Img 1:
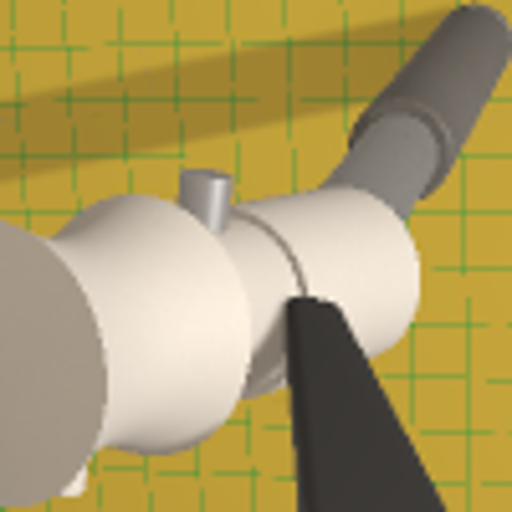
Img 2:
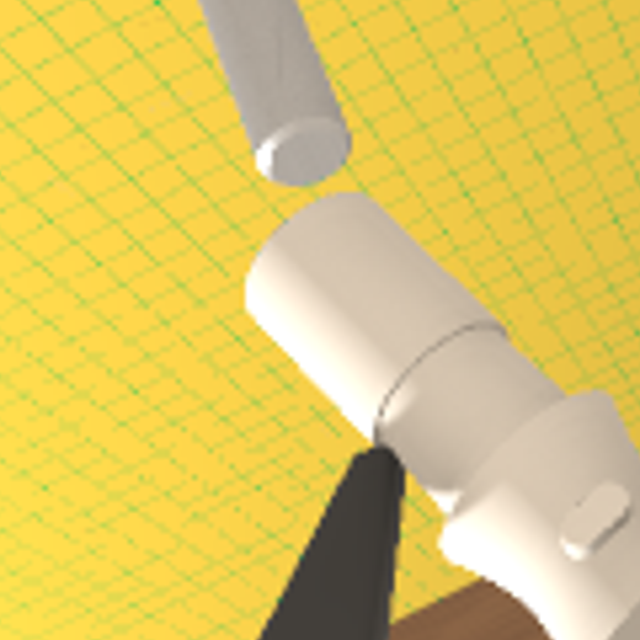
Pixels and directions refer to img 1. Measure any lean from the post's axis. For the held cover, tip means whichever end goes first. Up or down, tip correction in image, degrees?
Up 6°
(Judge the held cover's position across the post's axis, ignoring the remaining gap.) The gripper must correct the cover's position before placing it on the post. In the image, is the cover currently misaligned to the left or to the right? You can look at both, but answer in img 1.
To the right
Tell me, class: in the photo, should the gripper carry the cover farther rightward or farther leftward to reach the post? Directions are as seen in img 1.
It should carry it farther leftward.
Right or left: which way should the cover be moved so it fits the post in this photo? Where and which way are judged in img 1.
left
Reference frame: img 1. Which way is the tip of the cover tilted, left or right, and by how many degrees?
Right, 20 degrees
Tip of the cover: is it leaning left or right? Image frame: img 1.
Right.
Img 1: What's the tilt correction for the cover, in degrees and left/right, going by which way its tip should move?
20° left
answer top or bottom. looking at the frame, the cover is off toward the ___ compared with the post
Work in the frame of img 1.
top
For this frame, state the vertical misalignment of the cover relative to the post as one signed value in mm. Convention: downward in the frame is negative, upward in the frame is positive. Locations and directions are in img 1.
+1.0 mm
